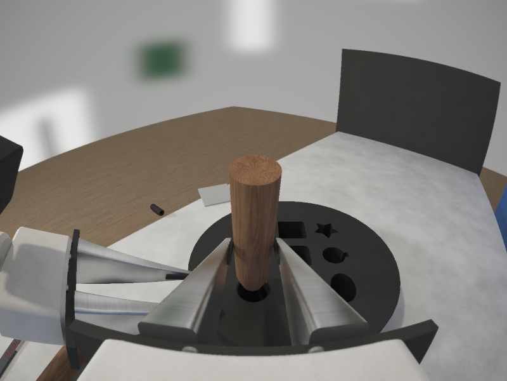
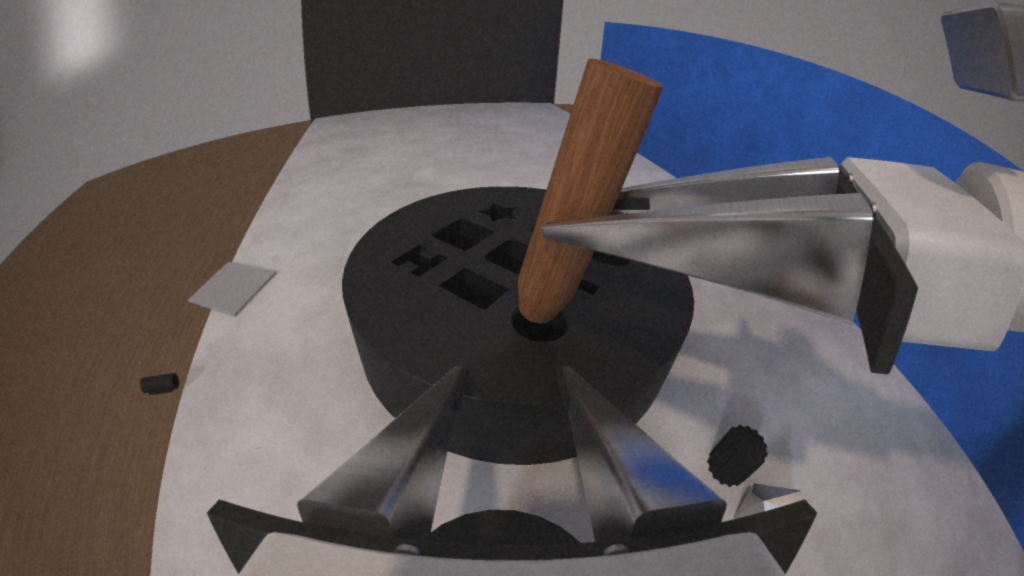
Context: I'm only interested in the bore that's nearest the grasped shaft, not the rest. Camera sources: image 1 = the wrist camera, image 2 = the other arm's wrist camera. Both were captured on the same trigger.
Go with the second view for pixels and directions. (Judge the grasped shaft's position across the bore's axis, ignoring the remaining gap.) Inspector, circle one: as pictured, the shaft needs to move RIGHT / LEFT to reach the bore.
Right
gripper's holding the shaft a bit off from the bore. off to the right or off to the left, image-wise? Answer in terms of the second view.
to the left
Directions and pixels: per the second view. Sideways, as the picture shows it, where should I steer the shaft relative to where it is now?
Further right
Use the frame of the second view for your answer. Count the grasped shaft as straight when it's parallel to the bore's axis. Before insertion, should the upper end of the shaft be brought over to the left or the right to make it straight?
left
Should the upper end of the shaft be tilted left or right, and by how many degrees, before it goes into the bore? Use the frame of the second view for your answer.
Left, 10 degrees
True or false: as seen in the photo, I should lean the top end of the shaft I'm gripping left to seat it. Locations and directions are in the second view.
True
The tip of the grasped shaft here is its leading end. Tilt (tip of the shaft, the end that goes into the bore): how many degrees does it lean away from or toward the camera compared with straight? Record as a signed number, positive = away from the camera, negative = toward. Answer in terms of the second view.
4°
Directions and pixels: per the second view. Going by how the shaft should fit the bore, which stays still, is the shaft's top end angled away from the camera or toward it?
The top end is angled 4 degrees toward the camera.
